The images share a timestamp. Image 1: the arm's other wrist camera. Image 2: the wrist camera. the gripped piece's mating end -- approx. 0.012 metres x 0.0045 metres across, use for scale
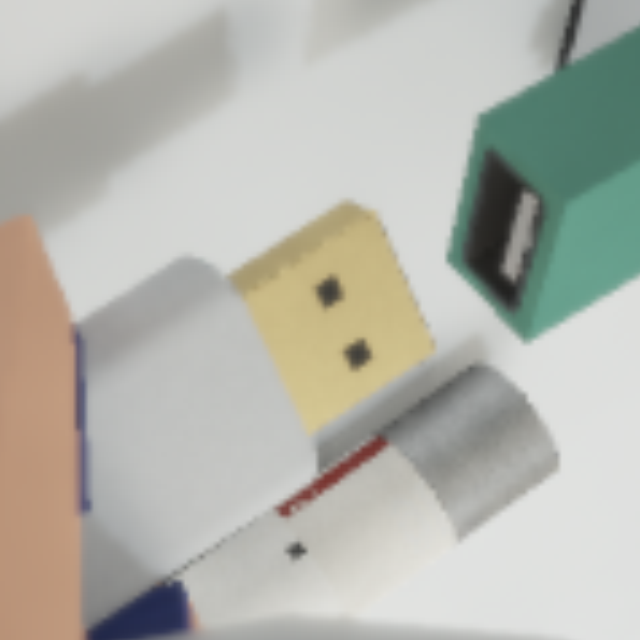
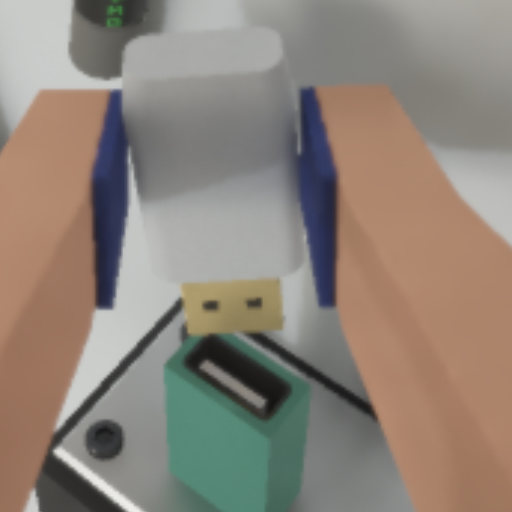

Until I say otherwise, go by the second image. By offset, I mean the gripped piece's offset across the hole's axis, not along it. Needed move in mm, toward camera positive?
3 mm
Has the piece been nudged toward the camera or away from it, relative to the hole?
Away from it
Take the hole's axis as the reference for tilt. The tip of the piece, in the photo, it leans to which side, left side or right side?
right
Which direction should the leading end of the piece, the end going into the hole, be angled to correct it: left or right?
left
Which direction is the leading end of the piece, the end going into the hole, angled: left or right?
right
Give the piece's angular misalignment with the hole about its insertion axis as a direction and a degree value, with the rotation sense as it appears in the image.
anticlockwise 38 deg
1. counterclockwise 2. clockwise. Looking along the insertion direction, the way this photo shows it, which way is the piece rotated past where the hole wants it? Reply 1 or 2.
1
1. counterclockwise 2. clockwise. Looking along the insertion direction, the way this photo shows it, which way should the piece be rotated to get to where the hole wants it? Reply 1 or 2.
2
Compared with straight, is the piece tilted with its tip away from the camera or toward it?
It's tilted with its tip toward the camera.
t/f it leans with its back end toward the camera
false
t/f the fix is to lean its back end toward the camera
true
